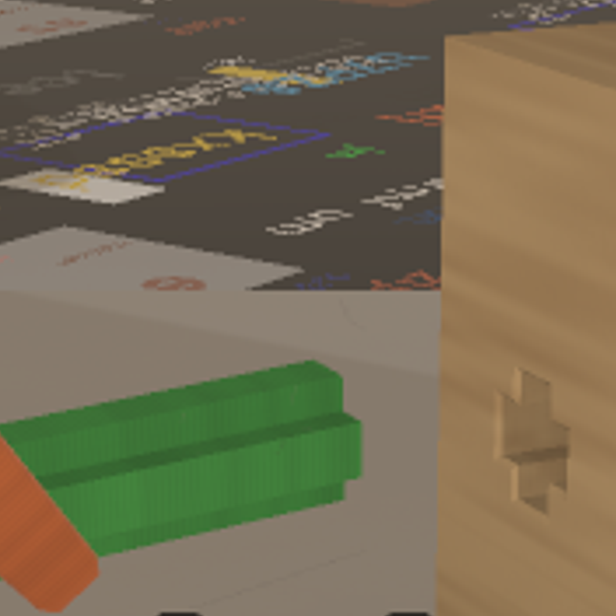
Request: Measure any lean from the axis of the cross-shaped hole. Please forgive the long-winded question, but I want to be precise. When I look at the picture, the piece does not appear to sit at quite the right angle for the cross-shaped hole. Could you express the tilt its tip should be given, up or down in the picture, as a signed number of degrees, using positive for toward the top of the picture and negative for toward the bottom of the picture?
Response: -4°
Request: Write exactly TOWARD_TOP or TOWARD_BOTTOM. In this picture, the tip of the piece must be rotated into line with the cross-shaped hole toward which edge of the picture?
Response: TOWARD_BOTTOM
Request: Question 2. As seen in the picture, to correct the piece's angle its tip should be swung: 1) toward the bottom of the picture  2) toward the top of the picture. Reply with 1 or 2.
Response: 1
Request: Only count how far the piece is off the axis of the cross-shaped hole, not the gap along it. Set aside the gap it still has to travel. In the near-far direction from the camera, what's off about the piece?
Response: It's too far from the camera.
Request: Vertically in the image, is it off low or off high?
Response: High
